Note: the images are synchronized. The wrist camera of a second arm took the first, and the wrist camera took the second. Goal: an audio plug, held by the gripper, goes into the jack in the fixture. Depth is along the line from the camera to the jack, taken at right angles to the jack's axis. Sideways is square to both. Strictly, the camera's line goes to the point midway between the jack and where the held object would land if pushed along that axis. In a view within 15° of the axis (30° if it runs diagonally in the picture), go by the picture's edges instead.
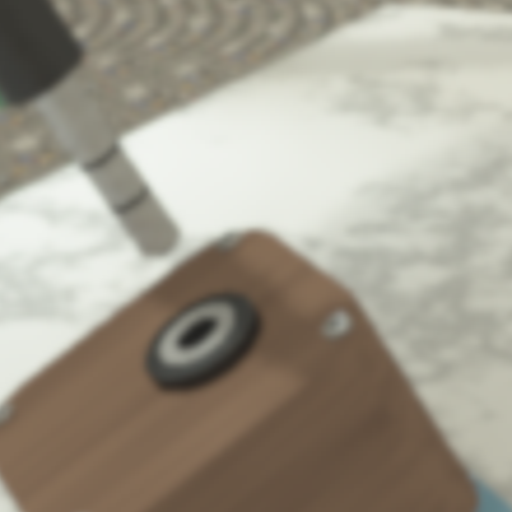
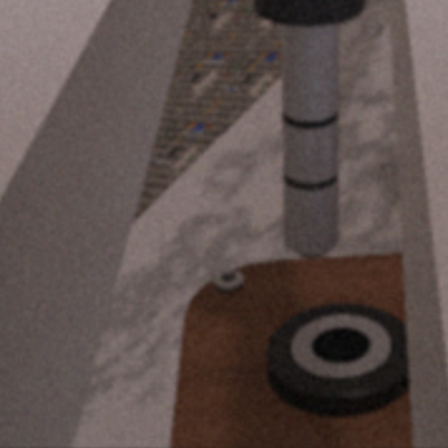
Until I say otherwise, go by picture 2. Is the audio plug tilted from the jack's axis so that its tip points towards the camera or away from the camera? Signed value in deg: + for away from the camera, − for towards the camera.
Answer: 0

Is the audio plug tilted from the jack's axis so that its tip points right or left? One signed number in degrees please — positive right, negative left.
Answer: -1
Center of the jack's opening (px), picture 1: [196, 333]
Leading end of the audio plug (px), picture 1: [165, 247]
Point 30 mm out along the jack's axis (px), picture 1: [83, 166]
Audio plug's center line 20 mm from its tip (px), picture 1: [85, 134]
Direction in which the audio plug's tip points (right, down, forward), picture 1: [0.41, 0.76, 0.51]
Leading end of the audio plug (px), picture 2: [311, 247]
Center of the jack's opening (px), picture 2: [341, 345]
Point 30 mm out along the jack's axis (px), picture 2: [333, 112]
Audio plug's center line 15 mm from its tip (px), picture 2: [310, 128]
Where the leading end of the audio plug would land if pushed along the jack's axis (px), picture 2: [315, 348]
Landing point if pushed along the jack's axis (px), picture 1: [213, 319]
